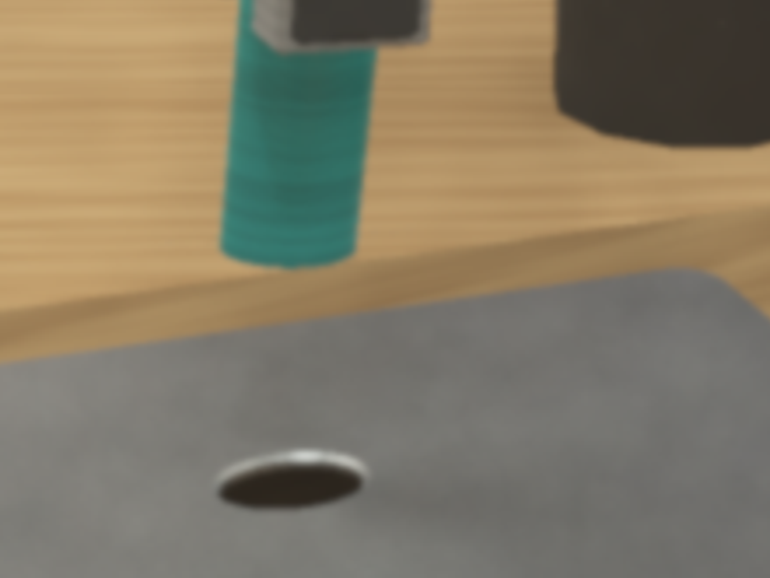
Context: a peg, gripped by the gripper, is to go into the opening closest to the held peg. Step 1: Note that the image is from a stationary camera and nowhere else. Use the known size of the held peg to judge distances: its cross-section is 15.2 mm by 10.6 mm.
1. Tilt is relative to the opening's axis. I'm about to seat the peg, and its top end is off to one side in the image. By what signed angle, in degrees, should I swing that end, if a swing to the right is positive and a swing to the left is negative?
-5°
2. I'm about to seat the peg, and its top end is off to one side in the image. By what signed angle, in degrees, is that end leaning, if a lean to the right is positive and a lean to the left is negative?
5°
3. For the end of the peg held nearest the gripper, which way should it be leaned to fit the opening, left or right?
left
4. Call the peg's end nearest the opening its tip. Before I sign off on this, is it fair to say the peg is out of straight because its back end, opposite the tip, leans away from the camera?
No
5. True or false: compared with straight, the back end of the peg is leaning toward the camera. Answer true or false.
true
